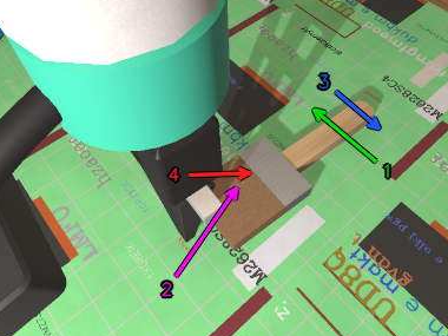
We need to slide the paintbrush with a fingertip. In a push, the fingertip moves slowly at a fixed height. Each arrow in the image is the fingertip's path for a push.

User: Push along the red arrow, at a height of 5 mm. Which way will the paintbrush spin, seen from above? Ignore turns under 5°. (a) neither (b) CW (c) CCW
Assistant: c
